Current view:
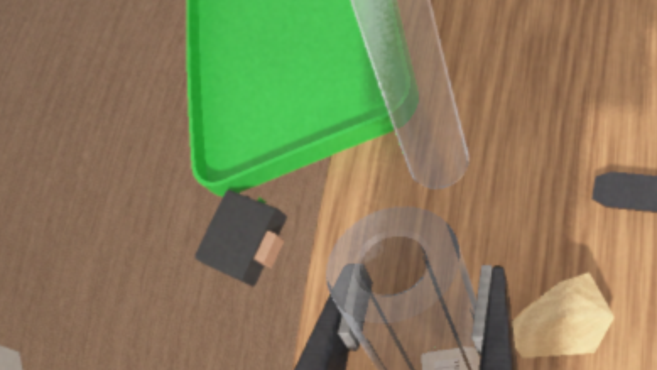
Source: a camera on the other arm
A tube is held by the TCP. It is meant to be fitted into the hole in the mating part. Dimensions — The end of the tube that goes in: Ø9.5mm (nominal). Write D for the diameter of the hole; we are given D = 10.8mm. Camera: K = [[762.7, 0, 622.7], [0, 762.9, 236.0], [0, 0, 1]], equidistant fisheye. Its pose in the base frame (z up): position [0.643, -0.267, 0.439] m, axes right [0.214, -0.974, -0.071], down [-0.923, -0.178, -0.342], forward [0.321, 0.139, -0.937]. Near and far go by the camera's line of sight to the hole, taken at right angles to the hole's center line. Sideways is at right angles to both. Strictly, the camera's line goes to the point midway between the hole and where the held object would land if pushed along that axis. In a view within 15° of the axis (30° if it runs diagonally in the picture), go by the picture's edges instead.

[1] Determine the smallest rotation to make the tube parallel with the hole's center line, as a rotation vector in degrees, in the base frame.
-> [-1, 3, 0]

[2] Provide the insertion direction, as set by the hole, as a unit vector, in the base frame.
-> [-0.28, 0.00, -0.96]

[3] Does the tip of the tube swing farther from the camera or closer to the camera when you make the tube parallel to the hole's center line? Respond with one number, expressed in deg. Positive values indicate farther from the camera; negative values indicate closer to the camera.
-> -2

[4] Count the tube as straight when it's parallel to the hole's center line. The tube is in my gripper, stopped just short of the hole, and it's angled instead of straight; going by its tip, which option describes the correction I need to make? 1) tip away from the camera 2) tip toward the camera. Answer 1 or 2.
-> 2

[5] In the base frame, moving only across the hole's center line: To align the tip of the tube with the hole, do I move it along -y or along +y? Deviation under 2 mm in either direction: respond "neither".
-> +y

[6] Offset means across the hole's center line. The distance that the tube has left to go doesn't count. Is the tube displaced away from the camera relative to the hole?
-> Yes

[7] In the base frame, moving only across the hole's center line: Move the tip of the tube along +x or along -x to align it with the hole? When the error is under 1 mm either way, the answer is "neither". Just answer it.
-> -x

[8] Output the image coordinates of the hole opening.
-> (391, 262)

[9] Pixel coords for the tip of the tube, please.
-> (440, 166)

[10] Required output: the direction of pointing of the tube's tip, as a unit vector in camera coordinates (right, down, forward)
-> [0.01, 0.55, 0.84]

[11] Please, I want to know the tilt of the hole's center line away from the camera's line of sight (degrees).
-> 38

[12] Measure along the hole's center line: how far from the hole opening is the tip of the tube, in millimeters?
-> 5.3 mm

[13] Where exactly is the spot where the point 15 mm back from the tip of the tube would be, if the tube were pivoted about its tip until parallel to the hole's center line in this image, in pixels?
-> (420, 97)

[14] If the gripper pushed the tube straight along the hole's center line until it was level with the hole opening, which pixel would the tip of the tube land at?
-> (446, 188)
